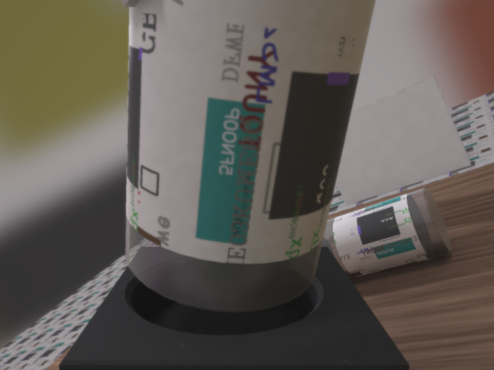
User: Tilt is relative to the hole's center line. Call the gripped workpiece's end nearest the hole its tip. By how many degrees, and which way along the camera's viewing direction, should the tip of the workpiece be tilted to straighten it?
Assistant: 10.8° toward the camera

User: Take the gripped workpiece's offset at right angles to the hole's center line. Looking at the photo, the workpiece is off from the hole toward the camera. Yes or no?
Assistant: Yes

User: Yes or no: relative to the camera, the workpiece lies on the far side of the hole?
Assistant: No

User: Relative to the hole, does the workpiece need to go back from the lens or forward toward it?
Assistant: Back from the lens, 4.5 mm.

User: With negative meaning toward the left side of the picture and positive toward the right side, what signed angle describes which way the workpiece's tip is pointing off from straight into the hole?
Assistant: -6.2°

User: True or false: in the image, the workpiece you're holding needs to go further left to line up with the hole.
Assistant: False

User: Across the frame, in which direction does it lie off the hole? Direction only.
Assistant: left

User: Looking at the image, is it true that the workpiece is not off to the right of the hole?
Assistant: Yes
